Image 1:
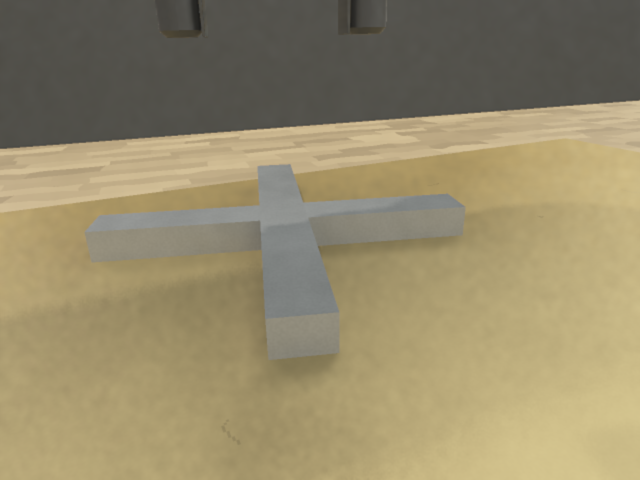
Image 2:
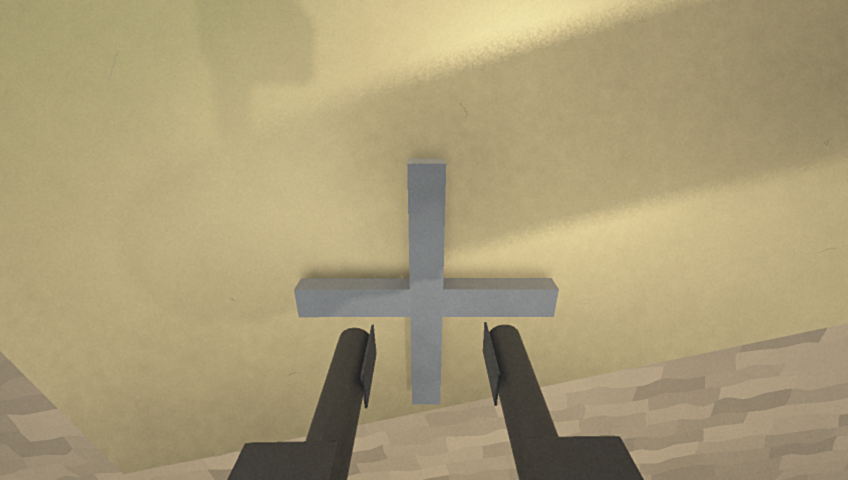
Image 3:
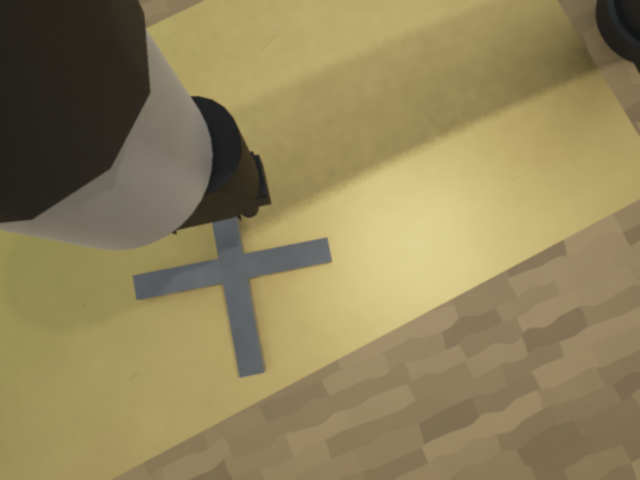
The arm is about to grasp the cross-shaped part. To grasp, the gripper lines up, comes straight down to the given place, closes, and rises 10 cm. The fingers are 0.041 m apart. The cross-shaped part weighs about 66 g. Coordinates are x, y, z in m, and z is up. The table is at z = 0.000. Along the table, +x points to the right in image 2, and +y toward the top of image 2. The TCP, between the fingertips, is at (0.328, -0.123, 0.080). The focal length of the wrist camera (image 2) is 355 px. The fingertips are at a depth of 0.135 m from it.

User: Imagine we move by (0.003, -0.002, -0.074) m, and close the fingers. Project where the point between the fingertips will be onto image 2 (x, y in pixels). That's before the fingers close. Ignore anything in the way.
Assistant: (431, 255)

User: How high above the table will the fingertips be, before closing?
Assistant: 0.005 m

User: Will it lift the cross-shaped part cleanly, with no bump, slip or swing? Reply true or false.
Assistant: true

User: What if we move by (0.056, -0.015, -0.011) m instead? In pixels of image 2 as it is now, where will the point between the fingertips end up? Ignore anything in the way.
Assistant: (560, 348)

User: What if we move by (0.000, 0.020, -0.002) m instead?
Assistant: (429, 290)

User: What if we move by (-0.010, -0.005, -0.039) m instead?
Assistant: (408, 292)

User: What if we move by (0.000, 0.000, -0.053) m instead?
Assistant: (427, 269)

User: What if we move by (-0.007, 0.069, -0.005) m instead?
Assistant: (409, 153)

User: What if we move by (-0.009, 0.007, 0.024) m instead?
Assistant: (400, 372)

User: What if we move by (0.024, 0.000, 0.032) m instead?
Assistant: (510, 409)
